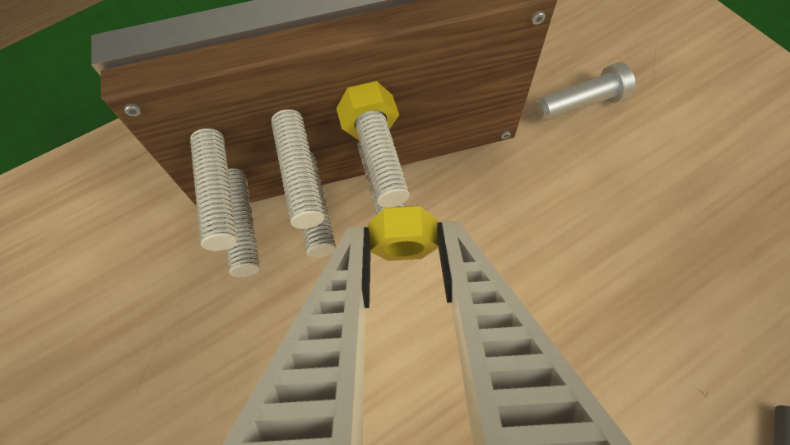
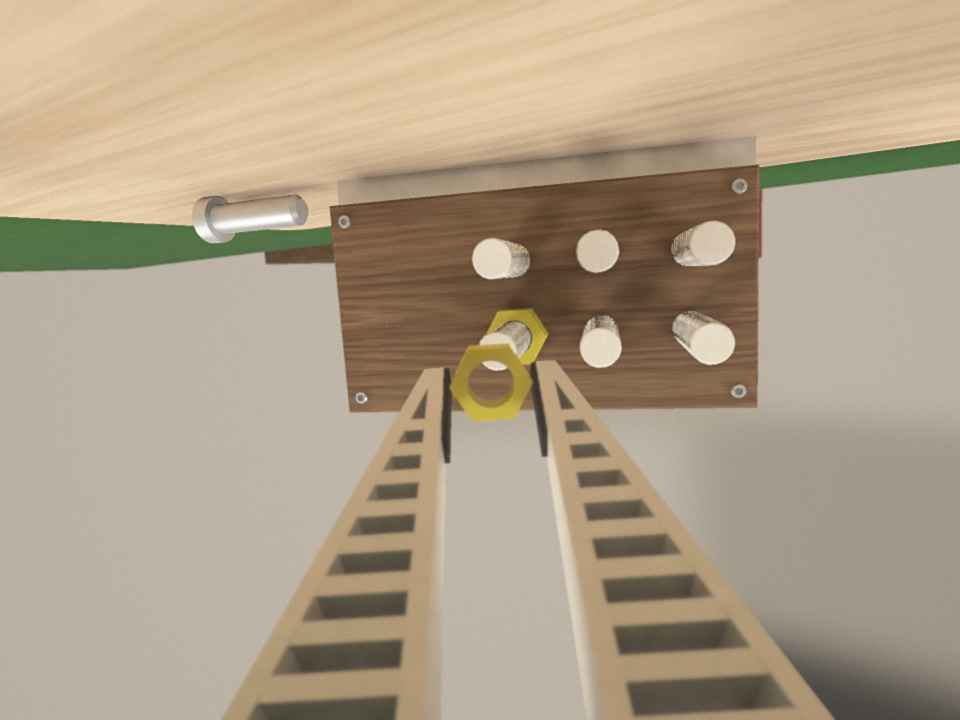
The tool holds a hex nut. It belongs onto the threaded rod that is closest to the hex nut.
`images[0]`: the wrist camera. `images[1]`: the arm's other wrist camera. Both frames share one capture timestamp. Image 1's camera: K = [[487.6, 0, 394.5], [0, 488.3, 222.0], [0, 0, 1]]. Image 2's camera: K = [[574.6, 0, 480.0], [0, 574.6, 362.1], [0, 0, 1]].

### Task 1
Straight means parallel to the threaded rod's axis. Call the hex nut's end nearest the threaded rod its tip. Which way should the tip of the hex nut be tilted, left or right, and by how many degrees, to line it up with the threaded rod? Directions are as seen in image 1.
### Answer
Left, 12 degrees
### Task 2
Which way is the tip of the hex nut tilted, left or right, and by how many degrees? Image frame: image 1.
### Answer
Right, 12 degrees
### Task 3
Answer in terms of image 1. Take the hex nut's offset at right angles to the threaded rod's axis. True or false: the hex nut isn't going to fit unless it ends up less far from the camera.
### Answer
False
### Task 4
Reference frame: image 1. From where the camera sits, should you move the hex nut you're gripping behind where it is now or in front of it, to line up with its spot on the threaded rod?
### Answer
Behind
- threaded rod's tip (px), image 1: (394, 199)
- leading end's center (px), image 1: (402, 219)
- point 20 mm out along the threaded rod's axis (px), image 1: (412, 262)
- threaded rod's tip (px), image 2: (496, 351)
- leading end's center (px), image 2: (490, 378)
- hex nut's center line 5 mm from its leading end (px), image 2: (490, 382)
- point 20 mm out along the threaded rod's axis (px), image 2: (480, 364)
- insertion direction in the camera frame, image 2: [0.21, -0.16, 0.97]
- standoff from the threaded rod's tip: 9.4 mm
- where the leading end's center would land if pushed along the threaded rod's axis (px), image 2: (497, 371)
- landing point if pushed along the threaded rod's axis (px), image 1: (393, 190)
